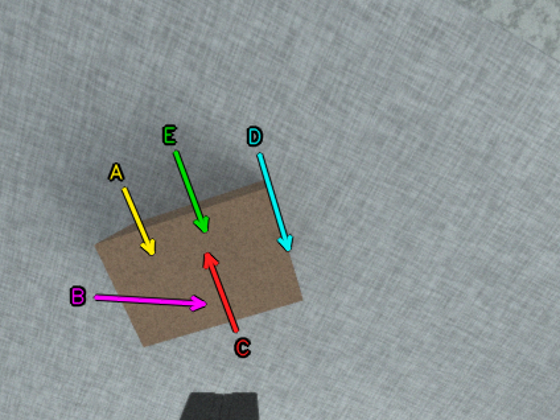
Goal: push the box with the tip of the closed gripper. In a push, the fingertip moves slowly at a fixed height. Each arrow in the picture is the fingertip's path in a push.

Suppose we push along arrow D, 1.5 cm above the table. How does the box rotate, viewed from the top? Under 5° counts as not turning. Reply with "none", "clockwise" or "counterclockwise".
clockwise
